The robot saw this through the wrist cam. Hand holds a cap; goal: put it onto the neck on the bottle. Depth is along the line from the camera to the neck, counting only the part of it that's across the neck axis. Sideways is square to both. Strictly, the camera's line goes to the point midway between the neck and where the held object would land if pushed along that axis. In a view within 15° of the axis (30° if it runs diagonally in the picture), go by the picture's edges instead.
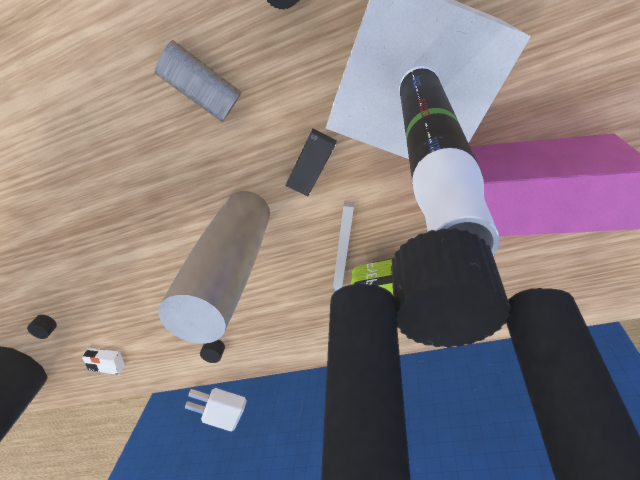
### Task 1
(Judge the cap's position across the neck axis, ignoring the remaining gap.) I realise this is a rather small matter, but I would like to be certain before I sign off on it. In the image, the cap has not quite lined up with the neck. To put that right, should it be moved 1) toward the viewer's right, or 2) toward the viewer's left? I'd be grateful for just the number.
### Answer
1
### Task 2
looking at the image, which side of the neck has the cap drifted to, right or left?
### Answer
left
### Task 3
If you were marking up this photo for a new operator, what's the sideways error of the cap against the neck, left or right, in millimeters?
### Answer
Left, 4.9 mm
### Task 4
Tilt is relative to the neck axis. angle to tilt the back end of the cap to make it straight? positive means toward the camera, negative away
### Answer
+10°
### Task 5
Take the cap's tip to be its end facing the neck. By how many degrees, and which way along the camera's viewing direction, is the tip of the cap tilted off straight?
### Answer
10° toward the camera
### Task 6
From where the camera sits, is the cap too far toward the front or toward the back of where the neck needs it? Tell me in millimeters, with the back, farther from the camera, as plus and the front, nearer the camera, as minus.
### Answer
+1.1 mm
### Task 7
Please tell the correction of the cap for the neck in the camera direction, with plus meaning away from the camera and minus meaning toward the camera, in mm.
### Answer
-1.1 mm
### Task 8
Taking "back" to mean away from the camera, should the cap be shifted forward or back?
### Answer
forward
